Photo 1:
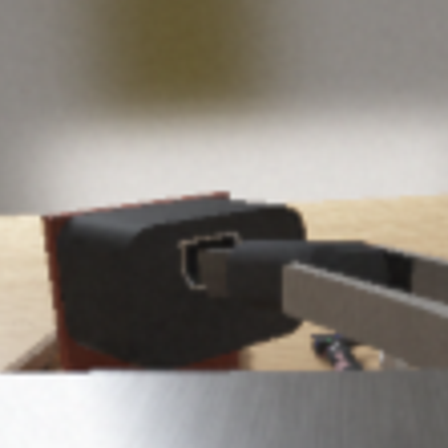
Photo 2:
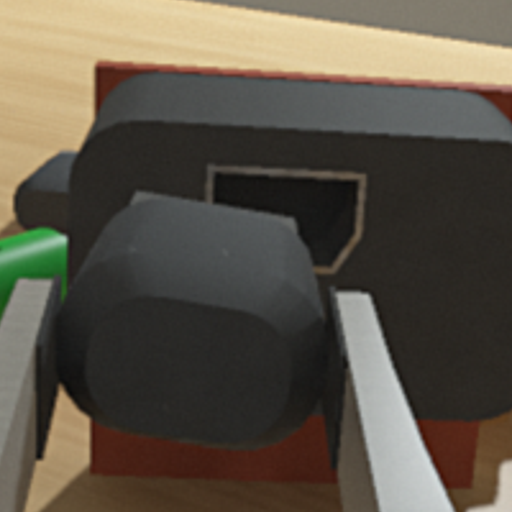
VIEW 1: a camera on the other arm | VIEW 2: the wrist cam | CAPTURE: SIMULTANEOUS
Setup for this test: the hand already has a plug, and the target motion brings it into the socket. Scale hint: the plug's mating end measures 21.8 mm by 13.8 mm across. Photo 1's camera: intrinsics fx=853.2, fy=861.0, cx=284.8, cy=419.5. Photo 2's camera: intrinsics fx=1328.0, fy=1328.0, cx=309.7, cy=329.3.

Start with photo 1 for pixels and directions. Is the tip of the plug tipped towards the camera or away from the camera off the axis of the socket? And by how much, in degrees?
Away, 2.5°

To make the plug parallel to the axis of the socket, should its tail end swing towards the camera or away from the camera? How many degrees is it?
Away, 2.5°

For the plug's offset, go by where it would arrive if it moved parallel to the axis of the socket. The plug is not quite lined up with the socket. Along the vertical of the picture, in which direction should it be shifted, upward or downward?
Upward

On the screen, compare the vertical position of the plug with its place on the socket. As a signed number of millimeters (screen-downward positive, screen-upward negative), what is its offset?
+2.3 mm

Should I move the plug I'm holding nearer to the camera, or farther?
I should move it farther.

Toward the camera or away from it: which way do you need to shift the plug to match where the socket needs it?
Away

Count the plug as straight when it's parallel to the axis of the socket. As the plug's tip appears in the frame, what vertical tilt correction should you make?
Tip tilted up

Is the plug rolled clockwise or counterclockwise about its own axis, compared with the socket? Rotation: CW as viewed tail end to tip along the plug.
Clockwise
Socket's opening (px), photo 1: (211, 261)
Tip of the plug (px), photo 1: (227, 271)
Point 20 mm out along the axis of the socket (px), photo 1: (250, 268)
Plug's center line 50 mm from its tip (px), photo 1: (343, 278)
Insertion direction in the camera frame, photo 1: [-0.68, -0.24, 0.70]
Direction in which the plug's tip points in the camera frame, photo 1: [-0.66, -0.16, 0.74]
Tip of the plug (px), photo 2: (207, 253)
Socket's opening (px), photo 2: (284, 221)
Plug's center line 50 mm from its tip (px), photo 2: (192, 351)
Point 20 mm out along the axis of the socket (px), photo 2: (288, 259)
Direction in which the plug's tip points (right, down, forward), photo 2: [-0.04, -0.26, 0.97]
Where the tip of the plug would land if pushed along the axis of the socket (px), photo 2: (210, 210)
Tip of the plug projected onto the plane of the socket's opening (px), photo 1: (183, 263)

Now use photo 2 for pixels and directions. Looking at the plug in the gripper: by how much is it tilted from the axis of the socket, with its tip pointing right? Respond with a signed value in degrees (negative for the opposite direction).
0.5
